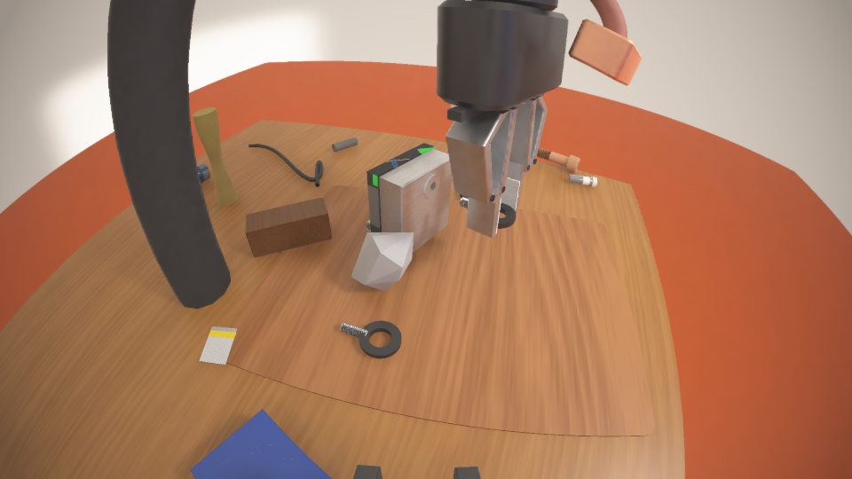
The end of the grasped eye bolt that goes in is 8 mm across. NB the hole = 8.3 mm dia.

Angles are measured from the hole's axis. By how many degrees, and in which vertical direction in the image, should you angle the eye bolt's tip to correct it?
2° up

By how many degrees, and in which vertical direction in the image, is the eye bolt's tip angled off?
2° down

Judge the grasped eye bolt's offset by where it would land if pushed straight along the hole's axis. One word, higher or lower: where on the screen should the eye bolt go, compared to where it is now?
higher
